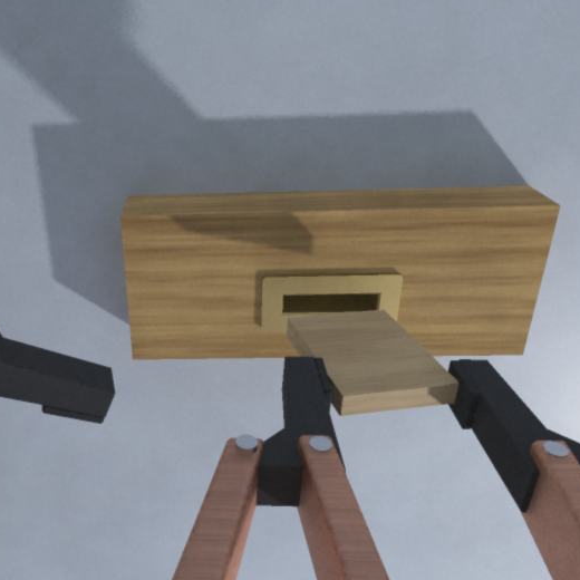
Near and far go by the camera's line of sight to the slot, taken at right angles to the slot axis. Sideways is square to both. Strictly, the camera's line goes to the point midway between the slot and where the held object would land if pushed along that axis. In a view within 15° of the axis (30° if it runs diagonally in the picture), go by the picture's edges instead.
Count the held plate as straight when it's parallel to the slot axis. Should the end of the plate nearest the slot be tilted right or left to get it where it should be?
right
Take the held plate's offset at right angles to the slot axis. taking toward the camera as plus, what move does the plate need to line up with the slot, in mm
-3.0 mm
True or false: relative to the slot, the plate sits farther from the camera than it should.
False
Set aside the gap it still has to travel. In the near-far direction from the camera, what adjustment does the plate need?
Move it farther from the camera.
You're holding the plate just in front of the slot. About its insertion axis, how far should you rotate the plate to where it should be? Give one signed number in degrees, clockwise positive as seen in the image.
-2.0°
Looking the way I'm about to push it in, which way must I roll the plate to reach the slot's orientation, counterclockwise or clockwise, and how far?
Counterclockwise, 2.0°.
